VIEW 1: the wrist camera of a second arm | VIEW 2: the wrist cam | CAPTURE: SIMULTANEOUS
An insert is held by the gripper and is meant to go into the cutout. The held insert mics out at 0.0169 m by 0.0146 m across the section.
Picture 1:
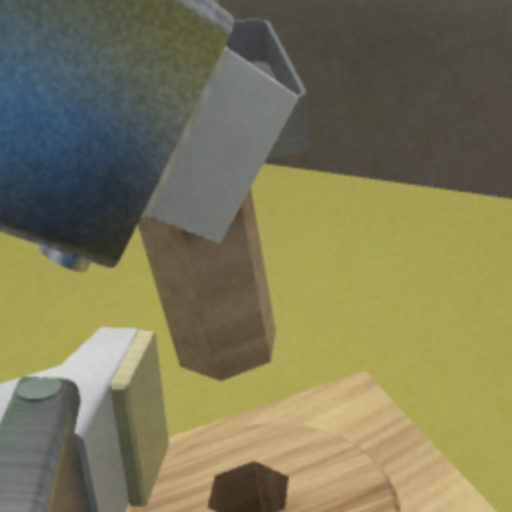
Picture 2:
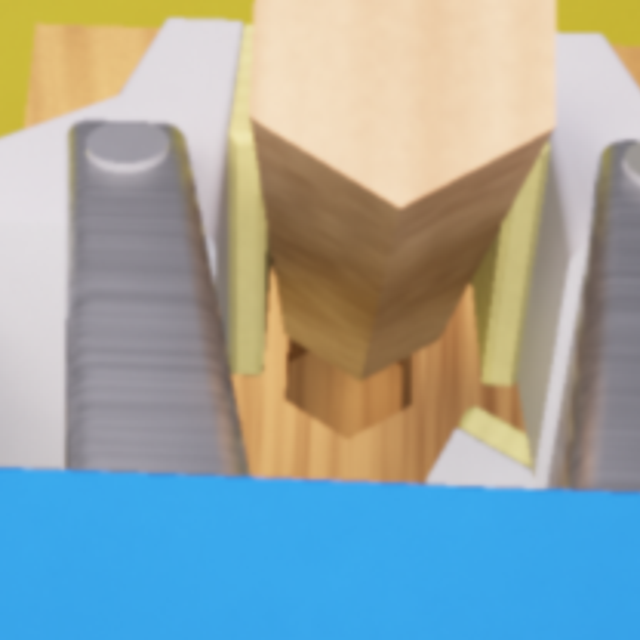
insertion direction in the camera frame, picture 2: [0.00, 0.32, 0.95]
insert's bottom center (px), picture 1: (228, 348)
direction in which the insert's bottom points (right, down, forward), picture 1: [0.09, 0.73, 0.68]
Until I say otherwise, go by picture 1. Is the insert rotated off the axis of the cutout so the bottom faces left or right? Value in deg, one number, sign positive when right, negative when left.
4
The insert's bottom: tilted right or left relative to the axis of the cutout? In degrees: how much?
4° right
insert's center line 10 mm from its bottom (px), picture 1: (216, 295)
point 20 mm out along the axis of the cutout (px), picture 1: (237, 413)
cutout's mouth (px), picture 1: (249, 491)
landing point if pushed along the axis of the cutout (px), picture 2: (350, 366)
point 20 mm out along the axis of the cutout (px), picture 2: (355, 327)
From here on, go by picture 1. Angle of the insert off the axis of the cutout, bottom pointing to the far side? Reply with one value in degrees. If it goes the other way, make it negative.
1
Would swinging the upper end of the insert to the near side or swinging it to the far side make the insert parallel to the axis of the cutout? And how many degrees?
1° to the far side
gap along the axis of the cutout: 34.0 mm
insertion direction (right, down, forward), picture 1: [0.02, 0.75, 0.66]
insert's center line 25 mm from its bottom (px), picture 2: (372, 233)
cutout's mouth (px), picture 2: (349, 366)
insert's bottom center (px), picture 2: (362, 292)
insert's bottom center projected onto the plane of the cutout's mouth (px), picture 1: (249, 492)
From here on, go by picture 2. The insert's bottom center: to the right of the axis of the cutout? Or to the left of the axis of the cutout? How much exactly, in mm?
0.1 mm right
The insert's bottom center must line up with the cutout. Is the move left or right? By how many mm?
0.1 mm left
